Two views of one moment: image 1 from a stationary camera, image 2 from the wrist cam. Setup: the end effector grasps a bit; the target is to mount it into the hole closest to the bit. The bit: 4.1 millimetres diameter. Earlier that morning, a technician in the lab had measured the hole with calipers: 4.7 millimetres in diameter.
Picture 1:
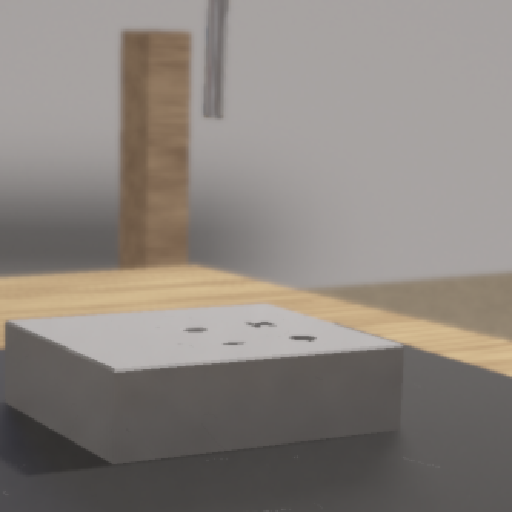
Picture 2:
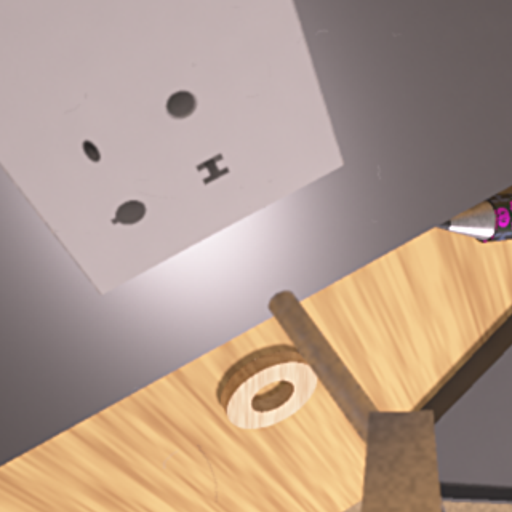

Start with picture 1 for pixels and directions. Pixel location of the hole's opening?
(194, 329)
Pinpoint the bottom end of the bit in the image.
(213, 117)
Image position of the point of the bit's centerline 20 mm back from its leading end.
(218, 8)
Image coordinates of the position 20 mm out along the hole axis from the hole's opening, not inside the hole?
(196, 225)
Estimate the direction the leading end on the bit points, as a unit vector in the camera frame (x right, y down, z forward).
[-0.04, 0.99, 0.12]
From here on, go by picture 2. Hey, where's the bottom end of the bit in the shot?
(279, 299)
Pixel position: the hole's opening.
(181, 104)
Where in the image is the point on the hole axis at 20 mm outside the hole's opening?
(233, 187)
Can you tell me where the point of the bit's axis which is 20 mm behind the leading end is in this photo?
(356, 405)
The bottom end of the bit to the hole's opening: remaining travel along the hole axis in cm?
4.02 cm
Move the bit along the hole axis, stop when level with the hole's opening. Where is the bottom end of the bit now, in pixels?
(170, 121)
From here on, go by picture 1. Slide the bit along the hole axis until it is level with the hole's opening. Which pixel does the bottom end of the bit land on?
(209, 331)
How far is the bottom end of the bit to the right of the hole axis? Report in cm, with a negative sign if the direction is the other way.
+0.29
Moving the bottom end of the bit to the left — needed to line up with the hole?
yes
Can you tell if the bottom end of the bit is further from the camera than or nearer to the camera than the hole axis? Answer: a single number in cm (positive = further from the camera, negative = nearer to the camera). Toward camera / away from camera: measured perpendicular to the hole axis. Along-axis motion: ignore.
-0.14
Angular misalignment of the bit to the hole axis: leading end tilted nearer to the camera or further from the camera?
nearer
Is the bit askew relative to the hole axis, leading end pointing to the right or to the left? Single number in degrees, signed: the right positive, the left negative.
-1
